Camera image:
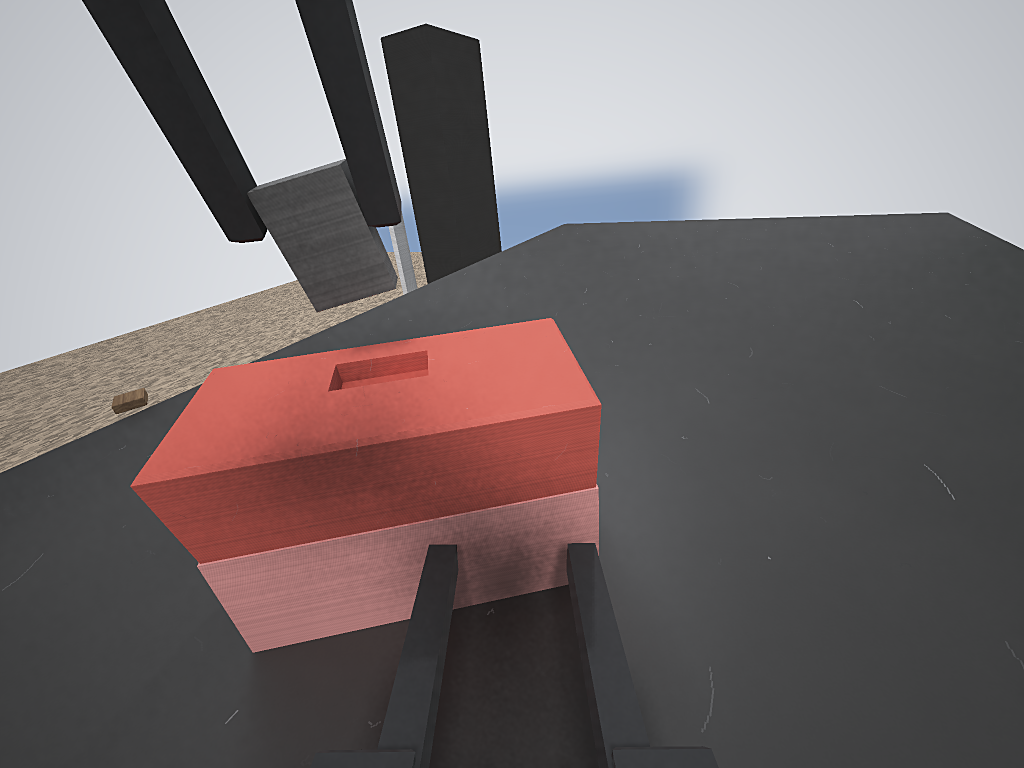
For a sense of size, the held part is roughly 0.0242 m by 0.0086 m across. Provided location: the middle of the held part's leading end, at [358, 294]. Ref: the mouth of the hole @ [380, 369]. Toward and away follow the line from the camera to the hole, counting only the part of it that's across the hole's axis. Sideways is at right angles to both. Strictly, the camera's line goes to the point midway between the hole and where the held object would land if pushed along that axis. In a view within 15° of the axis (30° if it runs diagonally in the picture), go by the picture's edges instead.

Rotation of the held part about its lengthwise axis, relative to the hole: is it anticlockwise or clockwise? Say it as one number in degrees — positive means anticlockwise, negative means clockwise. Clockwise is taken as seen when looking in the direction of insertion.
-2
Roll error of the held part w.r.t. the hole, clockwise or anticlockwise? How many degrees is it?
2 deg clockwise
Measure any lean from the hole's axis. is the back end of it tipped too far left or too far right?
left
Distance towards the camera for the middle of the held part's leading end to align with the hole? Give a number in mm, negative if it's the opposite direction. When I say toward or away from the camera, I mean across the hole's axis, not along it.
+1.1
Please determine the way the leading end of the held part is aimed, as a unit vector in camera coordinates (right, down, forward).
[0.24, 0.77, 0.60]
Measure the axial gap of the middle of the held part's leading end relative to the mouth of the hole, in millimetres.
26.4
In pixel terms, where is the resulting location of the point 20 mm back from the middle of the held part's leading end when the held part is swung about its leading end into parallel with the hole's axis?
[337, 226]
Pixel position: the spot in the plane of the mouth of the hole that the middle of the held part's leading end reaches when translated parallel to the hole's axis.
[380, 367]
